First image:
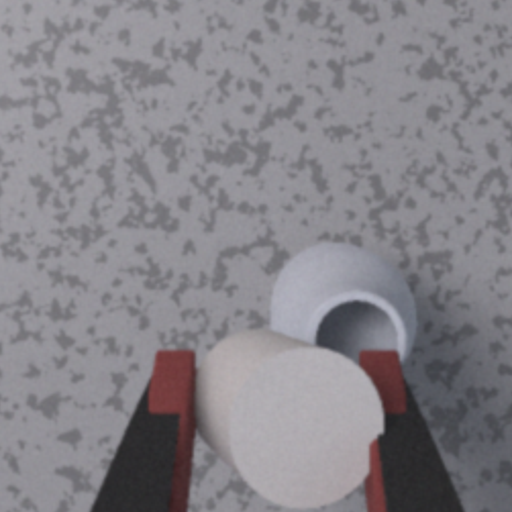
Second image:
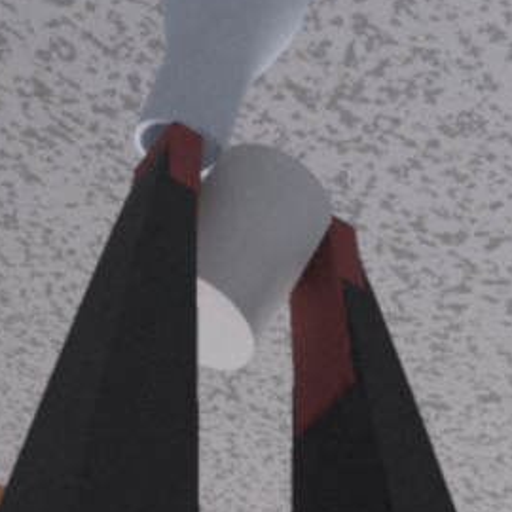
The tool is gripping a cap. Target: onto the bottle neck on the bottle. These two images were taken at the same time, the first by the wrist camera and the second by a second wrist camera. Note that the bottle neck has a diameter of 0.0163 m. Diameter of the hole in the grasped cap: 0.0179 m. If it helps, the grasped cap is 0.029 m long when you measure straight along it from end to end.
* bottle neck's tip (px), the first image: x=356, y=341
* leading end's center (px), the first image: x=257, y=397
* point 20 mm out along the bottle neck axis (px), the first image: x=365, y=356
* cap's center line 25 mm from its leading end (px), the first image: x=299, y=423
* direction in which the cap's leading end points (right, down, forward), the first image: [-0.25, 0.00, 0.97]
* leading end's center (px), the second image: x=273, y=192
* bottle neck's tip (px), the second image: x=177, y=148
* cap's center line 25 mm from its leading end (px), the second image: x=202, y=300
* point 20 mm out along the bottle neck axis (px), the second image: x=141, y=245
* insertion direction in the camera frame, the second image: [0.25, -0.72, 0.65]
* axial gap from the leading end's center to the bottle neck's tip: 3.8 mm
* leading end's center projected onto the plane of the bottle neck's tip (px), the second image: x=278, y=174
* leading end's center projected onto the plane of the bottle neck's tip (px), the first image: x=257, y=394
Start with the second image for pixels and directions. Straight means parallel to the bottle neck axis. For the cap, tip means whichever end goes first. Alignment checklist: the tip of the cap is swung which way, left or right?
right
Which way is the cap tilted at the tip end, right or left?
Right
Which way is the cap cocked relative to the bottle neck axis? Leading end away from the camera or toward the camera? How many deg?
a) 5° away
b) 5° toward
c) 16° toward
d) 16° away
a
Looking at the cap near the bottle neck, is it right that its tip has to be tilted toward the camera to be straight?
Yes
